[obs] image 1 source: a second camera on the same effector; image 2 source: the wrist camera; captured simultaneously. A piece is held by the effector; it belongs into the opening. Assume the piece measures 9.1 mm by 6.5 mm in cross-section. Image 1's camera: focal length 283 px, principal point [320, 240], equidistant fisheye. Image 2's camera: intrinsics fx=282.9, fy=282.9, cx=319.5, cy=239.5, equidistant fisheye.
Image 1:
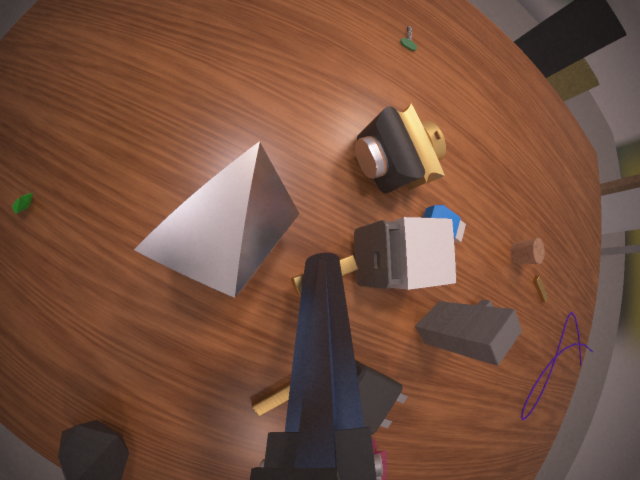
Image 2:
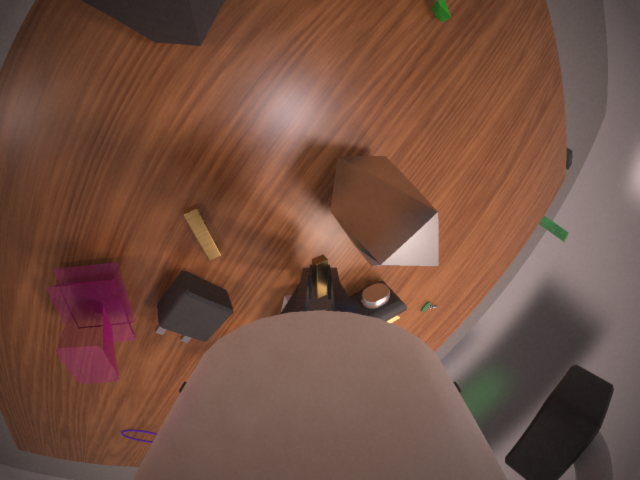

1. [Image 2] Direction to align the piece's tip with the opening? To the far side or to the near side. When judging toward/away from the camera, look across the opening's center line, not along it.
near side
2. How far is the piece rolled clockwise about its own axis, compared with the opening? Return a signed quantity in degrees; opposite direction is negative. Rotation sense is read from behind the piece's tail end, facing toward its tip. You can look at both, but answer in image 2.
-4.2
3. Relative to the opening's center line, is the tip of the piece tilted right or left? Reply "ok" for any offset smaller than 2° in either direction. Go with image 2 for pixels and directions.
right
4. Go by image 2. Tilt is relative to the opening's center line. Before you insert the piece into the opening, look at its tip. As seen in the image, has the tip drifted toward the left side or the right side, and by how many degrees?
The right side, 10.7 degrees
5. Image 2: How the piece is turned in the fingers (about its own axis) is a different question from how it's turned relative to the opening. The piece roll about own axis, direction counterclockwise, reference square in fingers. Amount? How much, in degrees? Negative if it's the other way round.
30.5
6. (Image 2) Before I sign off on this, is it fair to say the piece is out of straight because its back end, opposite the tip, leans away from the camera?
No
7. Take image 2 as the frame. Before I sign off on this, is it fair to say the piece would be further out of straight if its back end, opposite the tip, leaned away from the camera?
No
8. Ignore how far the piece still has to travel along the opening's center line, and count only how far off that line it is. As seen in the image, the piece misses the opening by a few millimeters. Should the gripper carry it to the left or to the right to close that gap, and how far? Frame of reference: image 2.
To the right, 8 mm
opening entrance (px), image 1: [377, 260]
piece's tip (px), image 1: [353, 262]
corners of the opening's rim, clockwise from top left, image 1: [373, 252], [379, 251], [380, 268], [374, 268]
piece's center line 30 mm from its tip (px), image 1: [307, 281]
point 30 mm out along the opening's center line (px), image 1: [325, 262]
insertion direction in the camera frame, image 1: [0.95, -0.01, 0.30]
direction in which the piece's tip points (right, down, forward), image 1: [0.88, -0.30, 0.37]
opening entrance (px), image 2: [324, 313]
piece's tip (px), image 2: [320, 294]
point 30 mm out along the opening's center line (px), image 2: [335, 283]
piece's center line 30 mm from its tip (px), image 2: [320, 266]
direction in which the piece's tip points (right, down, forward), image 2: [0.00, 0.75, 0.66]
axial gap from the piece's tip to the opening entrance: 9 mm
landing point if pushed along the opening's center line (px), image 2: [317, 302]
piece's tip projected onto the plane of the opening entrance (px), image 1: [367, 261]
